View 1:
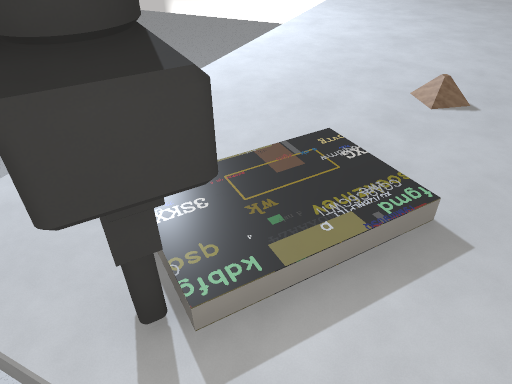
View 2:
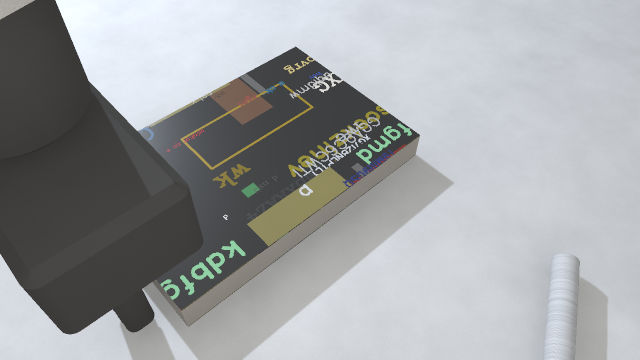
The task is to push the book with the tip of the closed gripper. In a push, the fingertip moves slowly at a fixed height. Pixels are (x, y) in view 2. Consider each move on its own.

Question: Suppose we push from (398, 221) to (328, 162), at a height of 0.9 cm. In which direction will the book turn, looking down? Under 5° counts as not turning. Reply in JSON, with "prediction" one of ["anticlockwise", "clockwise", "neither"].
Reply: {"prediction": "anticlockwise"}

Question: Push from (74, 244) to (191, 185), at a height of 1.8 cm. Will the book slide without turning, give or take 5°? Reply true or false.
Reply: true

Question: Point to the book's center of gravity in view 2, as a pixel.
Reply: (251, 161)

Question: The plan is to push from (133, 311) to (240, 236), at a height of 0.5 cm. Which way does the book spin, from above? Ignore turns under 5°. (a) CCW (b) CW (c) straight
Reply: a

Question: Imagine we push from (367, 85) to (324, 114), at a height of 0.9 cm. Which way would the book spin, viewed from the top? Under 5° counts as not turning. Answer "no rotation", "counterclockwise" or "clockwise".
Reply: no rotation

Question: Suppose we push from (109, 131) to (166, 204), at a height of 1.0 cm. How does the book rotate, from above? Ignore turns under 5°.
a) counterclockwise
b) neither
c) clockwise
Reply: a

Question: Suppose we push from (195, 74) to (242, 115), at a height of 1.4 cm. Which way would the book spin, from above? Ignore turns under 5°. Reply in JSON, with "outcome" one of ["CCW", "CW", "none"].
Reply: {"outcome": "CW"}

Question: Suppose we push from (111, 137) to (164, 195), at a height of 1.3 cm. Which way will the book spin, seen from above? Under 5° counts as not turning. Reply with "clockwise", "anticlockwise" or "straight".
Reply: anticlockwise

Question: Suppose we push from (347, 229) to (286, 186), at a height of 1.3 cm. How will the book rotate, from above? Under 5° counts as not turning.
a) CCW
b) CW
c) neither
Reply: c

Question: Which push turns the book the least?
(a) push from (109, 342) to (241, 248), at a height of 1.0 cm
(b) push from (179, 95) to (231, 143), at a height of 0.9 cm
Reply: (b)

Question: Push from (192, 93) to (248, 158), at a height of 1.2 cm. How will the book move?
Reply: It slides along with almost no turn.

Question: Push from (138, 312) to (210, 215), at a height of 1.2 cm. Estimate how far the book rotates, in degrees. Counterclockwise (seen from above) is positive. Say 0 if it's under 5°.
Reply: 0

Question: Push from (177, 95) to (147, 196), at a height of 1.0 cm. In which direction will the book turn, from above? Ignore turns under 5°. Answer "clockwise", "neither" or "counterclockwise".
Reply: counterclockwise

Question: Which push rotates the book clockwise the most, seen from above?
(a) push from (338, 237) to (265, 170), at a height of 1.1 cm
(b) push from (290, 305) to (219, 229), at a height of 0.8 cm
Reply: (b)
